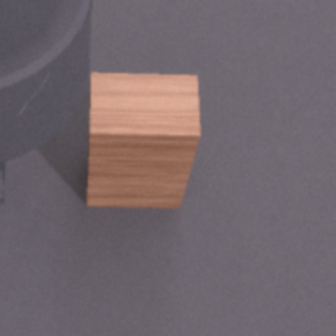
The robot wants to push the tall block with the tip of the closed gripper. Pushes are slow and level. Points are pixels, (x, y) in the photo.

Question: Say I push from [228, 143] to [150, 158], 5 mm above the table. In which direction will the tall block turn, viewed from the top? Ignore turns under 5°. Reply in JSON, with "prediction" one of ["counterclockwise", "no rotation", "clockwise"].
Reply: {"prediction": "counterclockwise"}
